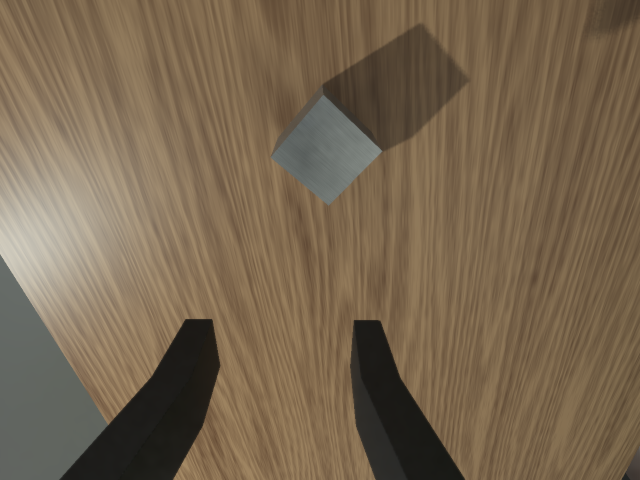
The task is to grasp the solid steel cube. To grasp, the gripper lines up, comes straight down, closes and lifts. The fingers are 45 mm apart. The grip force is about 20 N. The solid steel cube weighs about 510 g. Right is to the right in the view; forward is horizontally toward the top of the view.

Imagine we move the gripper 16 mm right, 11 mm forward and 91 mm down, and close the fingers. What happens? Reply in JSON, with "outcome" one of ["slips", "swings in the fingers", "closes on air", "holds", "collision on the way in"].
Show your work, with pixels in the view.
Open fingertips: [283, 201] and [367, 202]
Their height above the table: 42 mm
Way in: clear.
Between the pads: nothing. They close 2 mm short of it.
Answer: {"outcome": "closes on air"}

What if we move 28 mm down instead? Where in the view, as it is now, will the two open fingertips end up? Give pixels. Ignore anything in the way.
[233, 291] and [345, 292]

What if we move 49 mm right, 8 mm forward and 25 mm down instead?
[358, 280] and [475, 281]

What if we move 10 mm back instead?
[220, 365] and [350, 366]

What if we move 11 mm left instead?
[182, 343] and [317, 344]

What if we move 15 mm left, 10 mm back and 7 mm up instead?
[170, 381] and [307, 381]

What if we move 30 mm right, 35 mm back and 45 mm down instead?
[311, 326] and [403, 327]

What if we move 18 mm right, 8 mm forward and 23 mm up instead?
[260, 385] and [427, 385]

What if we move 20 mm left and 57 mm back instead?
[186, 445] and [296, 445]
